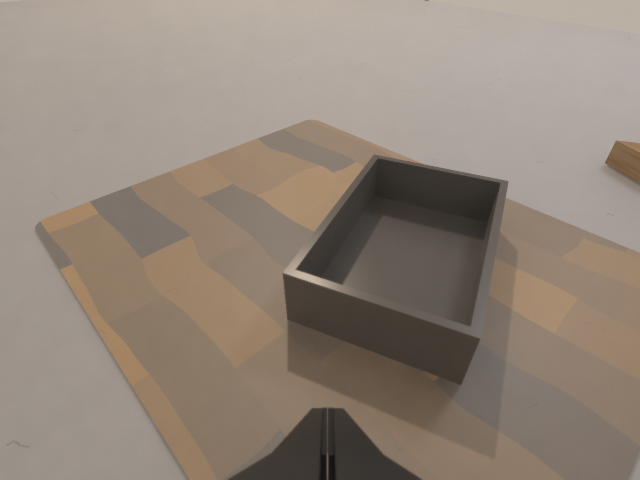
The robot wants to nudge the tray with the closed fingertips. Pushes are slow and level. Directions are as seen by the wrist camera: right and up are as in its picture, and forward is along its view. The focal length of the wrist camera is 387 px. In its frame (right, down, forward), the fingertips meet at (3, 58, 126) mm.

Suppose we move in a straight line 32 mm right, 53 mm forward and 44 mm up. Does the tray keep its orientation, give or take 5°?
Yes.

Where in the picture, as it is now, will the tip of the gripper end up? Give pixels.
(393, 271)
